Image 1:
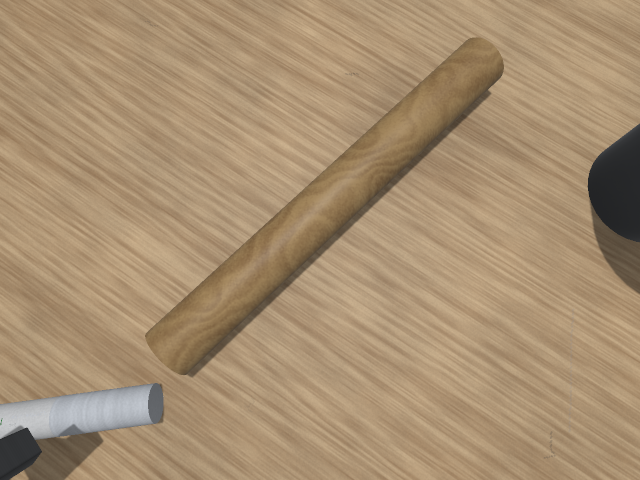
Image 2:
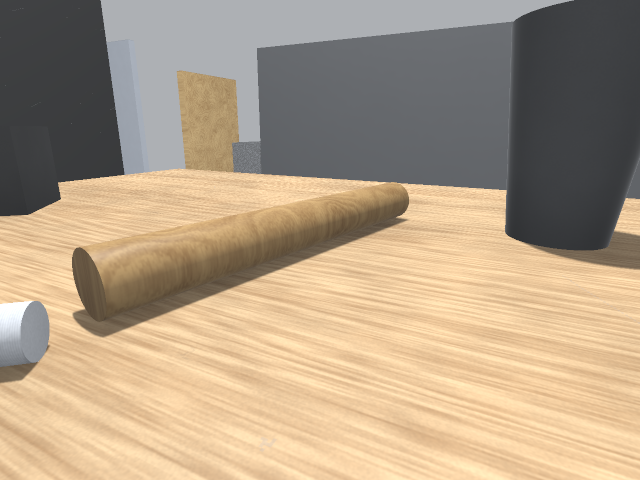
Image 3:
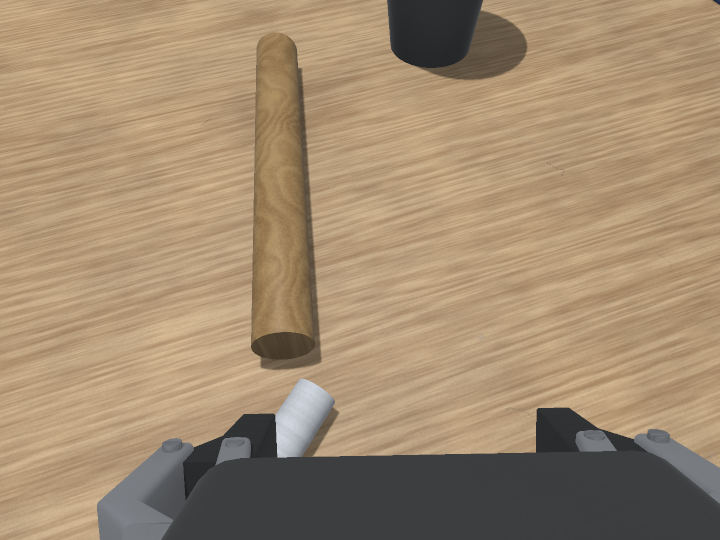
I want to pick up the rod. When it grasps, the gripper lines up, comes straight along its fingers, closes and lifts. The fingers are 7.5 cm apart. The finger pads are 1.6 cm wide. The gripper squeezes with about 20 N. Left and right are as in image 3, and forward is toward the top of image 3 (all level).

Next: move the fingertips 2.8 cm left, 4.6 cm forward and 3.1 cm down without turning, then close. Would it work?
Yes

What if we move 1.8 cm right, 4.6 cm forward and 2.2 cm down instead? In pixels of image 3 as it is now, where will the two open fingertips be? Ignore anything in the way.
(344, 329) and (542, 324)

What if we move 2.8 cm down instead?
(290, 460) and (513, 456)
